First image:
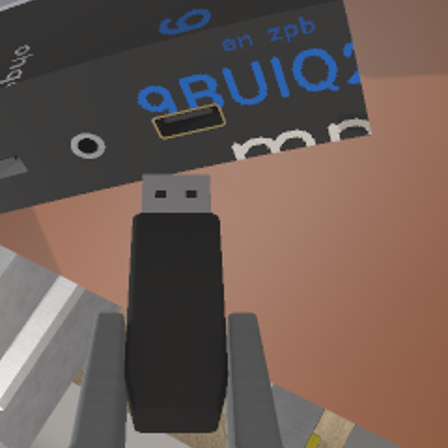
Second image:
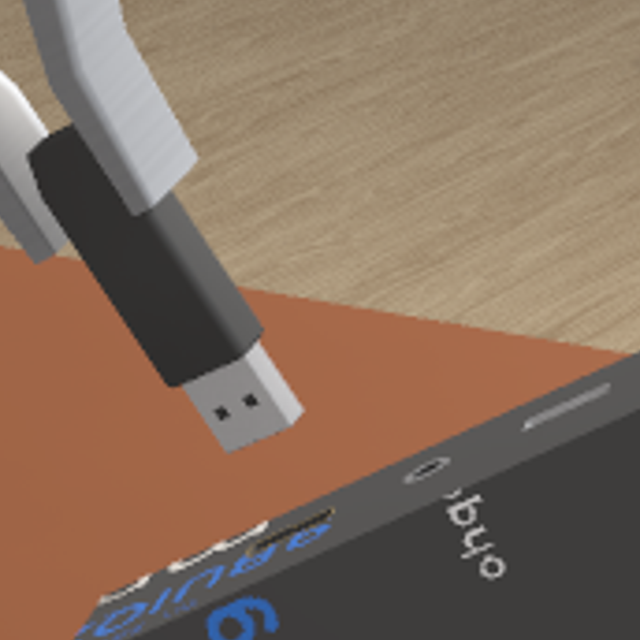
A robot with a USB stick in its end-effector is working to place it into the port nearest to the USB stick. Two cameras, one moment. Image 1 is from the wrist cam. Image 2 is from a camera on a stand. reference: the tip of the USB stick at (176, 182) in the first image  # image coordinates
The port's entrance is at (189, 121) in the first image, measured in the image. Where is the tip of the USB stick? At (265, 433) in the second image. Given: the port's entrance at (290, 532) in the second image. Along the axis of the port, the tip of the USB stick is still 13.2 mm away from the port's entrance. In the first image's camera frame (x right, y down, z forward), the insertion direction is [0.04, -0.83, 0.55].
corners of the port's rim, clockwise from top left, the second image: (253, 544), (333, 508), (326, 519), (246, 556)

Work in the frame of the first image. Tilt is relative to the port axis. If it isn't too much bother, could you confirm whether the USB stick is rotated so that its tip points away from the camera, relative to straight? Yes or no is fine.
Yes

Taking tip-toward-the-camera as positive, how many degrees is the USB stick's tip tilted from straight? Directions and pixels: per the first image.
-6 degrees
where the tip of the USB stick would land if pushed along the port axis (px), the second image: (312, 518)
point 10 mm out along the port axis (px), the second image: (255, 468)
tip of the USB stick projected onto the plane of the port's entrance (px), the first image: (178, 133)
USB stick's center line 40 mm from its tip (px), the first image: (176, 363)

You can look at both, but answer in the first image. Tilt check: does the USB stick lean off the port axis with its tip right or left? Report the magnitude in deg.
left, 2°

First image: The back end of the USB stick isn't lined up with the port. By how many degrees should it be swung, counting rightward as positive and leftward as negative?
-2°
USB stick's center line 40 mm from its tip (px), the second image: (104, 191)

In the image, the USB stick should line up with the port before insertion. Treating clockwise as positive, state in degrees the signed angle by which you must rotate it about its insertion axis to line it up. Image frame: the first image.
-19°

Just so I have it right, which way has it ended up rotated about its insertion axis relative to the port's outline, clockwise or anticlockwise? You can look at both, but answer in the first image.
Clockwise

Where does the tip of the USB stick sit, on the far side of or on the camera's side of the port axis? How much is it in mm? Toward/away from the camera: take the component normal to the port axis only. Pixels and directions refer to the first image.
far side, 3.3 mm

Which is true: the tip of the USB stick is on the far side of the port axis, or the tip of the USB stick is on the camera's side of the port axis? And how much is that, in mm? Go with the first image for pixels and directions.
far side, 3.3 mm
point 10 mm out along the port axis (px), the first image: (187, 157)

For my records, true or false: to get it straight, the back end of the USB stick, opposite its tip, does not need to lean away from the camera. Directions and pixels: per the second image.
False

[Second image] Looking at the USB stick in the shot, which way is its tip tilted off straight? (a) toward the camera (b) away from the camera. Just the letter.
b
